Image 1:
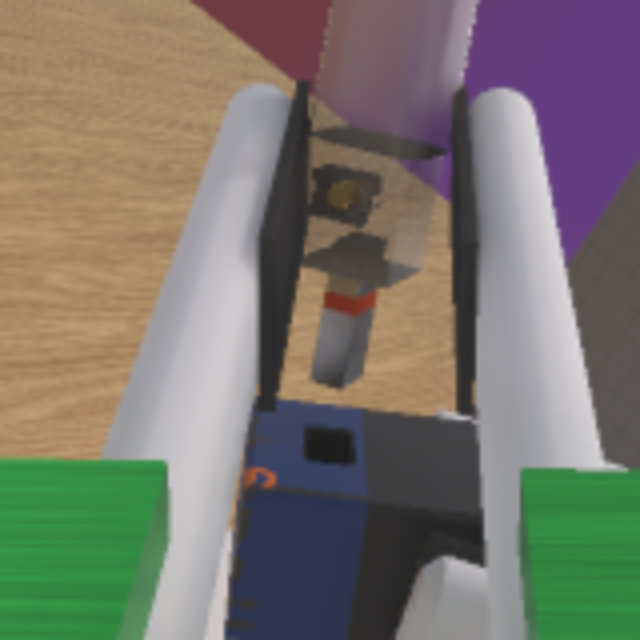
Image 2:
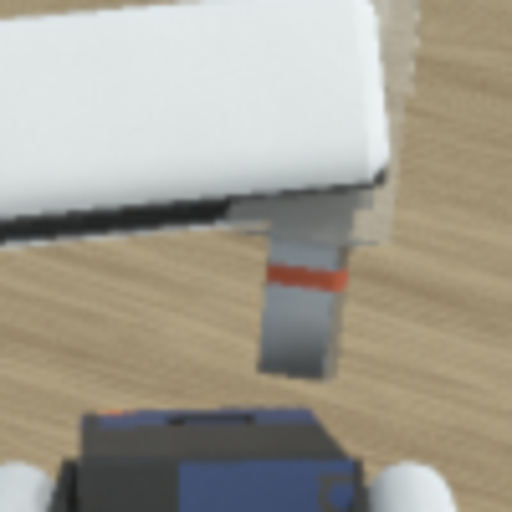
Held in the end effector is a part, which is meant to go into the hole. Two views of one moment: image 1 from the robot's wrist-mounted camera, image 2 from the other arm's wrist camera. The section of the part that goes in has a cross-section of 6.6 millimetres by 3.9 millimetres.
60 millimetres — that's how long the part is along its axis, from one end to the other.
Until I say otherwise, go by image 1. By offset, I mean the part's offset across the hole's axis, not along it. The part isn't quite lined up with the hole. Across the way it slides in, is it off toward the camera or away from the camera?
away
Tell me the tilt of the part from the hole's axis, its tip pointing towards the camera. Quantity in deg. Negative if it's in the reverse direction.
6
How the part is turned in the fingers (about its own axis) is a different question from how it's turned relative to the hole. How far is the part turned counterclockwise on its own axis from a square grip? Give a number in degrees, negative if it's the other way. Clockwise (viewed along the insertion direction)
-19
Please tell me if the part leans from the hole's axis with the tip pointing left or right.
left
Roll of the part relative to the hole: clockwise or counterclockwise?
clockwise
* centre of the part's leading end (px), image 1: (335, 379)
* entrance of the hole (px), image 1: (329, 444)
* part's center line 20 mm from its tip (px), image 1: (368, 200)
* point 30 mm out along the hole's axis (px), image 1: (371, 171)
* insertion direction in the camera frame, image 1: [-0.15, 0.97, 0.16]
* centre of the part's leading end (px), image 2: (296, 376)
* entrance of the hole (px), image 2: (209, 419)
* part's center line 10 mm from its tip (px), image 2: (307, 267)
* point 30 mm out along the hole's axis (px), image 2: (204, 87)
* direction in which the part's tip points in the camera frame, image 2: [-0.09, 0.99, 0.10]
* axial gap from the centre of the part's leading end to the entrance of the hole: 0.0038 m
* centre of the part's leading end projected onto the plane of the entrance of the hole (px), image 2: (297, 417)
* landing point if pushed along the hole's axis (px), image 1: (330, 411)
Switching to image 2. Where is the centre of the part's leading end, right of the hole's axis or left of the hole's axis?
right
